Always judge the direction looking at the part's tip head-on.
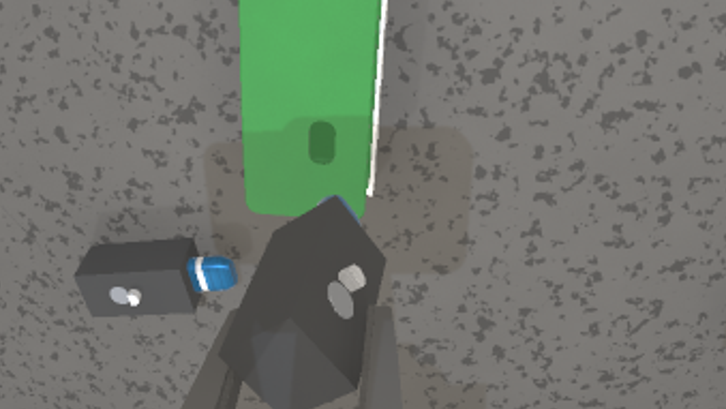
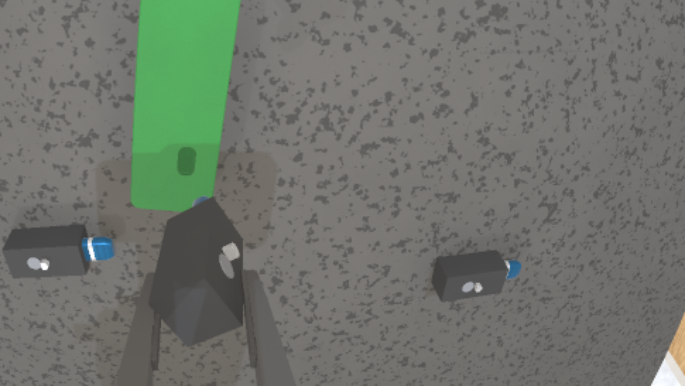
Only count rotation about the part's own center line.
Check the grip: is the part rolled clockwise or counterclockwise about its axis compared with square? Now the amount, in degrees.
32 degrees clockwise

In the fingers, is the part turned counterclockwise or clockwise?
clockwise
